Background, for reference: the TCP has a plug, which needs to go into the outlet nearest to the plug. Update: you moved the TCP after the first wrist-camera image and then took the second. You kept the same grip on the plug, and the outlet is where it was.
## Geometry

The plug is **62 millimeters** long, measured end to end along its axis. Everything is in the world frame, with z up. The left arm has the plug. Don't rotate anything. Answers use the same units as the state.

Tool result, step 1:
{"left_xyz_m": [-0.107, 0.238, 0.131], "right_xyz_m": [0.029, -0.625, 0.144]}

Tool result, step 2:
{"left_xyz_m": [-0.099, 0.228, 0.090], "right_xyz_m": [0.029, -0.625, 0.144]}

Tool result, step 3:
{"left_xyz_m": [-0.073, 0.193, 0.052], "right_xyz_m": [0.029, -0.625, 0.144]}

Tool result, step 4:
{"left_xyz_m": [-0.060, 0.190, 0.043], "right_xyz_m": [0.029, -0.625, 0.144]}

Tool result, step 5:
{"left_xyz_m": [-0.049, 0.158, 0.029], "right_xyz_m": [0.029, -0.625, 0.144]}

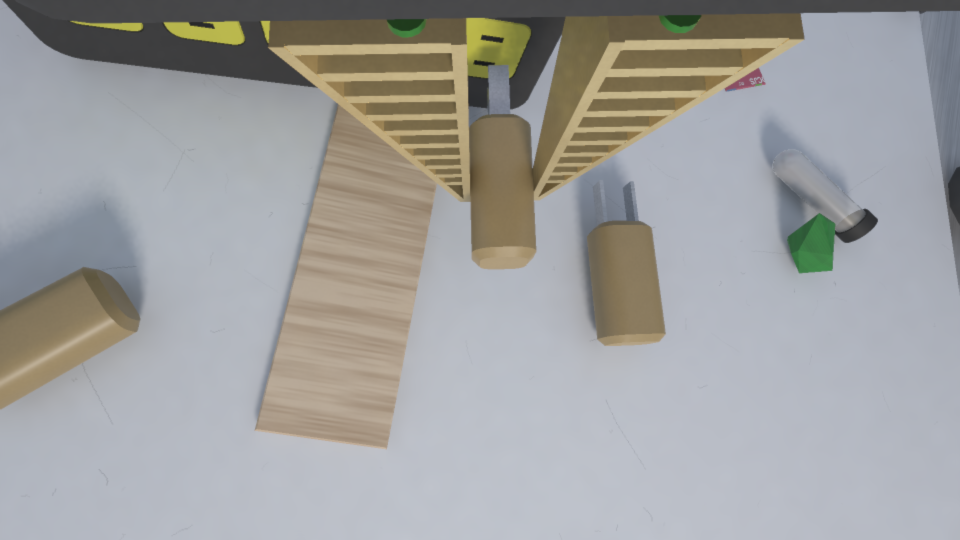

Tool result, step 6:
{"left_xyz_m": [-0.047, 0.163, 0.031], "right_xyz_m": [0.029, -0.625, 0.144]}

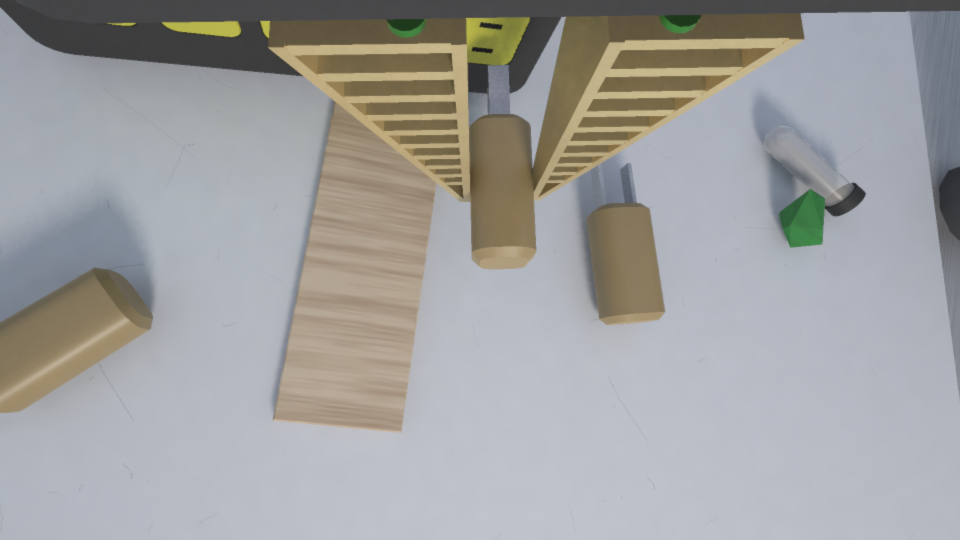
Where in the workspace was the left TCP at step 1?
[-0.107, 0.238, 0.131]
